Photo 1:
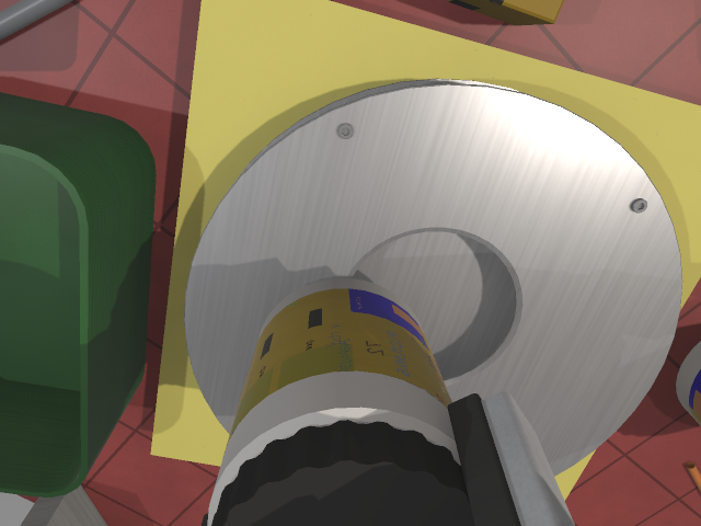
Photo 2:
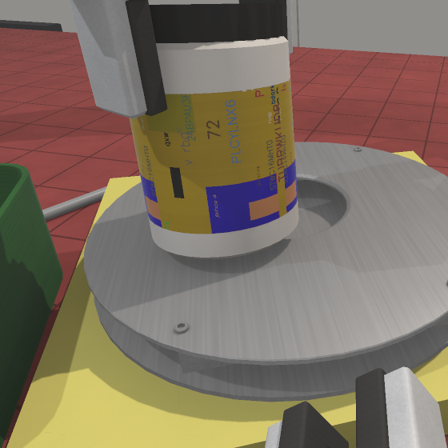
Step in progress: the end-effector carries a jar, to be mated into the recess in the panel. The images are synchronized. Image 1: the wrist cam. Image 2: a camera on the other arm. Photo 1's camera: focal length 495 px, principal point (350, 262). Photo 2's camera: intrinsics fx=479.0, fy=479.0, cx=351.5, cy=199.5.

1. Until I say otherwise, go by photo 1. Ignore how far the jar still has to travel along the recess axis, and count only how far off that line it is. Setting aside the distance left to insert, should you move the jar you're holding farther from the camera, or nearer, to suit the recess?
Nearer

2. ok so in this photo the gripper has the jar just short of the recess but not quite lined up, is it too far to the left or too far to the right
too far to the left

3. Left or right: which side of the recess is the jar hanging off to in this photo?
left

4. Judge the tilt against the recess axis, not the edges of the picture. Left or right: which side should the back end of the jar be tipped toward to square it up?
Left

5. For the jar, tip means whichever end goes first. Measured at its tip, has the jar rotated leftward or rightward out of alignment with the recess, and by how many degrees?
Leftward, 2°

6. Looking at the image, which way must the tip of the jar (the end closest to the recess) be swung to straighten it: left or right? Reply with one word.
right

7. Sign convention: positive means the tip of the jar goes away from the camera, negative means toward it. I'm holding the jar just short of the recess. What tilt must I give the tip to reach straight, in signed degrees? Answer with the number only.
-6
